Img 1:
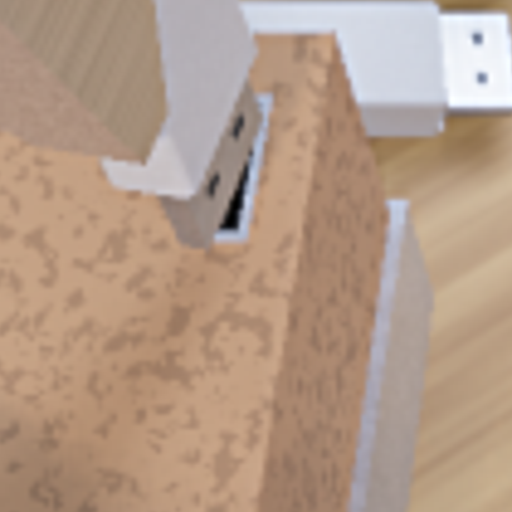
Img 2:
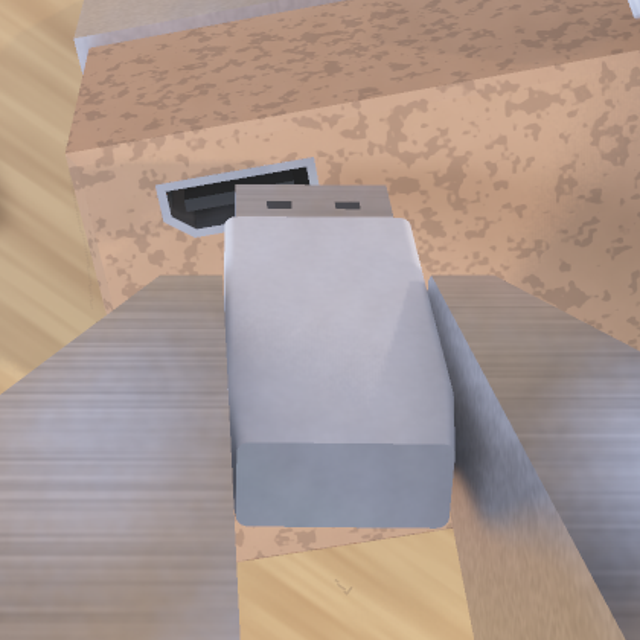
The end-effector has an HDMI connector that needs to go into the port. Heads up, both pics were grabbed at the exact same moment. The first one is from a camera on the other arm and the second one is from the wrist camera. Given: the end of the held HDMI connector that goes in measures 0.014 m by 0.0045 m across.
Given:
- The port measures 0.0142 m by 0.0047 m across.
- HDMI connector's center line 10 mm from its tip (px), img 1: [183, 111]
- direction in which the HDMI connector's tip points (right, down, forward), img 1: [0.30, 0.53, 0.80]
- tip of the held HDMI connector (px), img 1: [214, 181]
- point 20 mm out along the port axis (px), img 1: [169, 30]

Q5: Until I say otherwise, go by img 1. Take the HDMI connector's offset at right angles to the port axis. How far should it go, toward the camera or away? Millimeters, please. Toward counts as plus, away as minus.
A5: -7 mm

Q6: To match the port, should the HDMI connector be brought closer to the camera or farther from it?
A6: Farther
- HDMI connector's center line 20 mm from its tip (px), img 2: [324, 322]
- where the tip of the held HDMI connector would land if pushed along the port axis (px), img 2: [304, 170]
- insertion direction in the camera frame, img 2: [0.00, -0.38, 0.93]
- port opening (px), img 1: [225, 167]
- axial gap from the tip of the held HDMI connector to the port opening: 8 mm
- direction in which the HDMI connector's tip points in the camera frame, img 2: [0.02, -0.41, 0.91]
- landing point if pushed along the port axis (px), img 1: [234, 230]

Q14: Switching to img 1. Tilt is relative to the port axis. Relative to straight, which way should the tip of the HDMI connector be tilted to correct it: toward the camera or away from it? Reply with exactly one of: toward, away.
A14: away
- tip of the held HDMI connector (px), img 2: [309, 204]

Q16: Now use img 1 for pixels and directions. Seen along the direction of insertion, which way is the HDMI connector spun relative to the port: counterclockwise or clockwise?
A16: It's spun clockwise.
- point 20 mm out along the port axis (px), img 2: [246, 302]
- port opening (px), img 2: [240, 199]

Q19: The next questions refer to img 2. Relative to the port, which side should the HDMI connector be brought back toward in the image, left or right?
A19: Left
